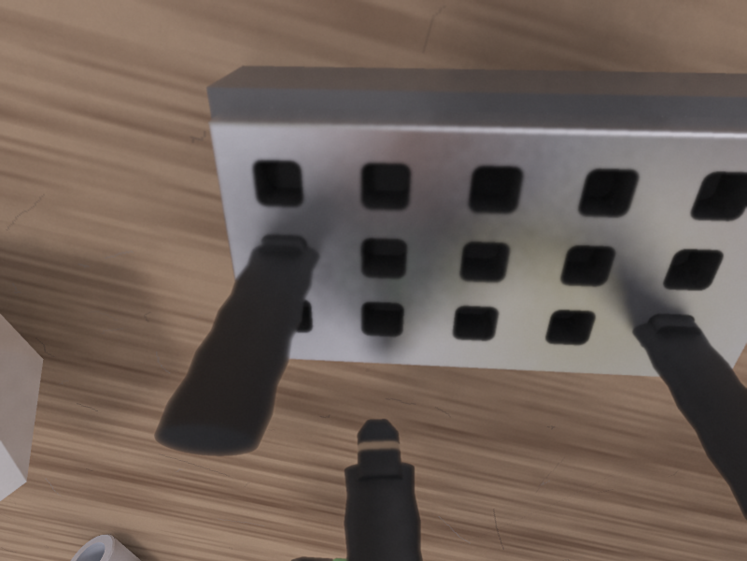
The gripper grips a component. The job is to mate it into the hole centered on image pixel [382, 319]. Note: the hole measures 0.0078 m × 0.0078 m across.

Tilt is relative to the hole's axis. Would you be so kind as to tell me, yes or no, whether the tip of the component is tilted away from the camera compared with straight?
No

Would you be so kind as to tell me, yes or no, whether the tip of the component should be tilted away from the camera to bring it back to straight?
Yes

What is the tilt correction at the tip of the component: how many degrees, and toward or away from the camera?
8° away from the camera

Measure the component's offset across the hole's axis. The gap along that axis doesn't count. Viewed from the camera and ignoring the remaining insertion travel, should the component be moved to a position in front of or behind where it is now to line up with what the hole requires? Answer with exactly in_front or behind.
in_front

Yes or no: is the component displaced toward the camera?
No

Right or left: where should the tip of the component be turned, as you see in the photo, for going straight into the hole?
right
